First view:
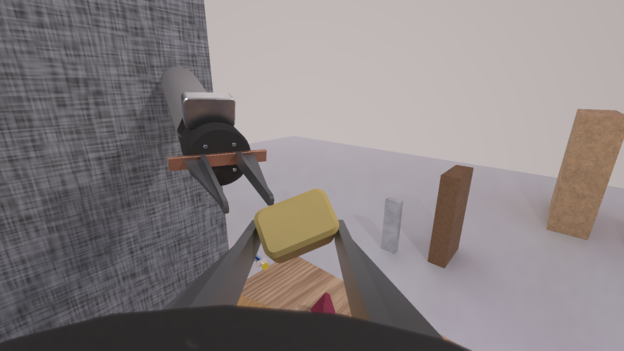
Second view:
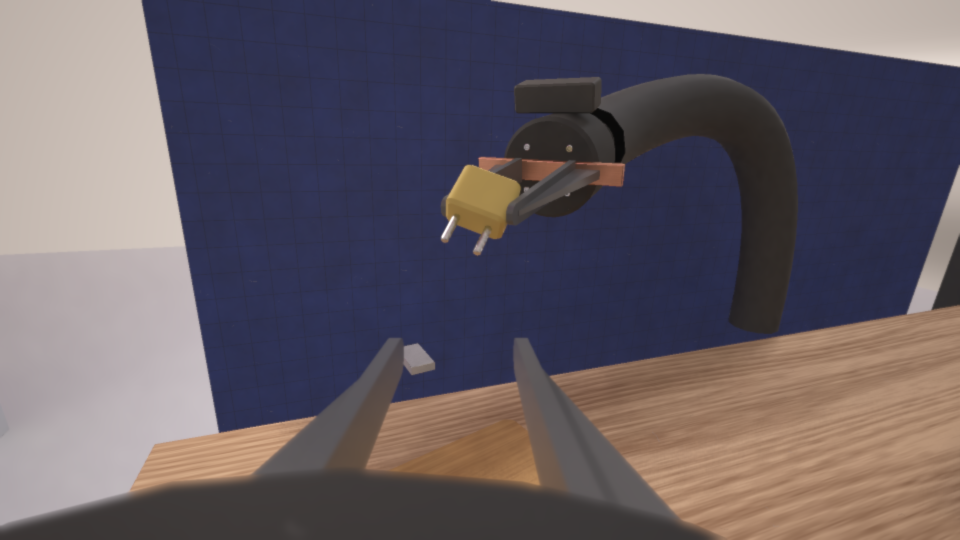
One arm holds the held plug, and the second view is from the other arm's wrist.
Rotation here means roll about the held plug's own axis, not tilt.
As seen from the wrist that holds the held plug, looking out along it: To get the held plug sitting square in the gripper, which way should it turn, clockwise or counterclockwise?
Clockwise

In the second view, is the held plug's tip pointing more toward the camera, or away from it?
Toward

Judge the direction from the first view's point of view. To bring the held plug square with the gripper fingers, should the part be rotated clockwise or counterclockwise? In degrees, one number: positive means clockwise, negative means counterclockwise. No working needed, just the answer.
22

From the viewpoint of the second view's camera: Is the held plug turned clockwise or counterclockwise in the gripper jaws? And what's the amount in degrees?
Clockwise, 22 degrees
